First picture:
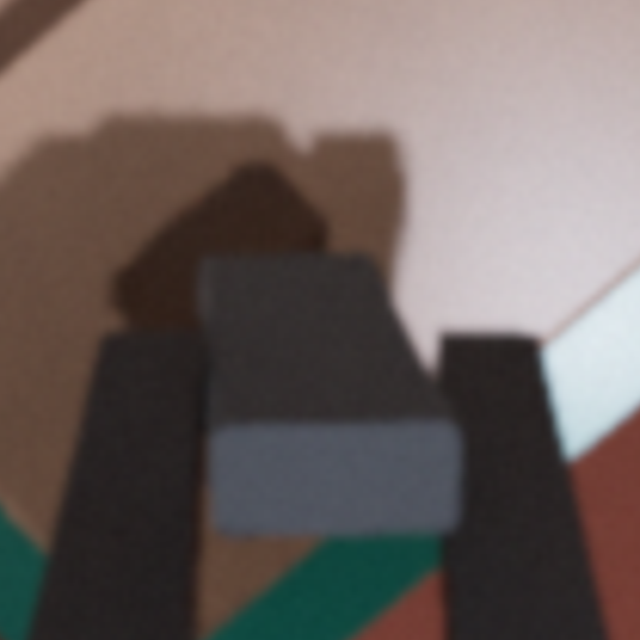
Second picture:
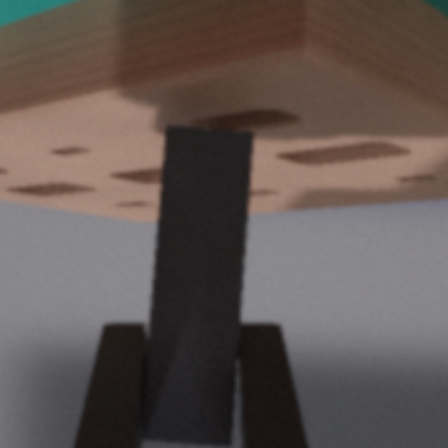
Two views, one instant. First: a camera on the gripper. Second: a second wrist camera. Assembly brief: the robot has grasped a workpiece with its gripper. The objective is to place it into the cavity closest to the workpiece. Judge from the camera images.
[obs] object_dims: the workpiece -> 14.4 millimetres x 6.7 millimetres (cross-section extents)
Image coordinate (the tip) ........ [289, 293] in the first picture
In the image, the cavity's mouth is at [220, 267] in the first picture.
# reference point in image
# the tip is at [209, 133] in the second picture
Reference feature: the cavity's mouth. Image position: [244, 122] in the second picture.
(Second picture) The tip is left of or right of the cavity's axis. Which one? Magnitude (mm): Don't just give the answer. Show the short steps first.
Tip at [209, 133], cavity at [244, 122]
Gap along the axis ≈ 2.3 mm
Pushed straight in, it lands at [210, 118]
Its miss has a component of 34.3 px left
Scale that way ≈ 6.1 px/mm
Offset = 34.3 / 6.1 = 5.6 mm
So: Left, 5.6 mm
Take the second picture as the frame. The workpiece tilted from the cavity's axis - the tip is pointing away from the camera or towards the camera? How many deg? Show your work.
If it were straight, the workpiece would be seen about 77° from end-on
It's seen about 76° from end-on
Its back end leans 77 - 76 = 1° towards the camera, so its tip points away from the camera
So: Away, 1 degree
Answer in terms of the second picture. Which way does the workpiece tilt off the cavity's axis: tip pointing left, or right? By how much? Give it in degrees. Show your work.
Tip at [209, 133]
30 mm back along its center line: [195, 317]
If it were straight, that would be at [204, 317]
The difference has a component of 8.6 px left
At about 6.27 px/mm, that's 8.6 / 6.27 = 1.4 mm
Its back end leans asin(1.4 / 30) = 3° that way, so its tip points right
So: Right, 3 degrees
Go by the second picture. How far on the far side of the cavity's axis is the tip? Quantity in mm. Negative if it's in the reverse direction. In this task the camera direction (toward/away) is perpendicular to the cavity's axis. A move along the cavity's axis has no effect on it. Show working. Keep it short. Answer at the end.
Tip at [209, 133], cavity at [244, 122]
Gap along the axis ≈ 2.3 mm
Pushed straight in, it lands at [210, 118]
Its miss has a component of 2.8 px towards the camera
Scale that way ≈ 1.46 px/mm
Offset = 2.8 / 1.46 = 1.9 mm
So: -1.9
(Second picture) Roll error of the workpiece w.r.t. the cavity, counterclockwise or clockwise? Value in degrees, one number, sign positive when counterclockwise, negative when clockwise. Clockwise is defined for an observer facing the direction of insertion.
-41
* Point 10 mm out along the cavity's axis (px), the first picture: [217, 291]
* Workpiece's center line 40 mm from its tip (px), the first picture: [324, 433]
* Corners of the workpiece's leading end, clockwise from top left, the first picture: [200, 254], [377, 252], [377, 332], [201, 335]
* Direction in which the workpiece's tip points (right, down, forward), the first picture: [-0.08, -0.15, 0.99]
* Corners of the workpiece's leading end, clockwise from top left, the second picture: [165, 124], [255, 131], [252, 141], [166, 134]
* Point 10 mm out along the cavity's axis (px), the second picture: [242, 182]
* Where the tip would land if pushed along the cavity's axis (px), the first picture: [289, 288]
